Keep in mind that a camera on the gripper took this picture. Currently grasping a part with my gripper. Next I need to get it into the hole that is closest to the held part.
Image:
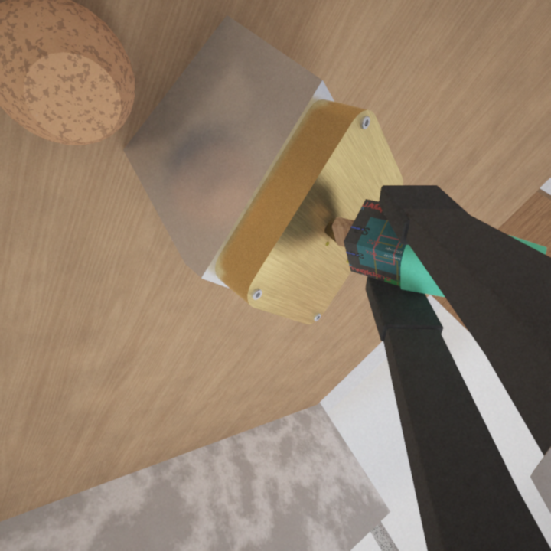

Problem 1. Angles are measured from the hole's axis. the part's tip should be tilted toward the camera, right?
no
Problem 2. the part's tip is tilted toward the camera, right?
yes
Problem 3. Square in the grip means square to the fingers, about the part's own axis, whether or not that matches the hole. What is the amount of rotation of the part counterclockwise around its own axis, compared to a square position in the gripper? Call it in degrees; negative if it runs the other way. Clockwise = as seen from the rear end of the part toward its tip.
31
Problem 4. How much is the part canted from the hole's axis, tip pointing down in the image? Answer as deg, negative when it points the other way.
12
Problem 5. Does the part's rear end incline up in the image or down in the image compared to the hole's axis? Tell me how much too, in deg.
12 deg up
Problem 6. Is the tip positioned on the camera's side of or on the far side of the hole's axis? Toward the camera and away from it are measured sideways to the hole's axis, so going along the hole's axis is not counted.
camera's side
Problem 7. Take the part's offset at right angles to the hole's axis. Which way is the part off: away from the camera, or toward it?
toward
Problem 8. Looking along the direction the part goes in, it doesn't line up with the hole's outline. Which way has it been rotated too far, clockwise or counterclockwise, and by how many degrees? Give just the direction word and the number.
clockwise 18
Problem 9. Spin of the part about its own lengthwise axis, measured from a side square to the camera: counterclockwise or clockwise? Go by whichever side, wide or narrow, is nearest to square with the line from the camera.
clockwise
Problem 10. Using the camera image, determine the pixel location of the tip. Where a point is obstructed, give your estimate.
[336, 231]
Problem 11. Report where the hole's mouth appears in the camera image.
[335, 231]
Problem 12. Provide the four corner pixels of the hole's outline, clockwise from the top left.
[332, 216], [346, 231], [337, 244], [323, 231]
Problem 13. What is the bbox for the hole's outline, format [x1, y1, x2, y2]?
[323, 216, 346, 244]
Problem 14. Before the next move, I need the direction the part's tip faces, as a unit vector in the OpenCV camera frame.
[-0.83, -0.29, 0.48]
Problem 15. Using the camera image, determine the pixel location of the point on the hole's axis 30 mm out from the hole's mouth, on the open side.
[397, 263]
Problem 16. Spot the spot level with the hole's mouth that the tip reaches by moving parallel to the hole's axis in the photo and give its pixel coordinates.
[333, 229]
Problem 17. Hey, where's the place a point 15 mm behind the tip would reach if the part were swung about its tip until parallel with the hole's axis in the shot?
[367, 246]
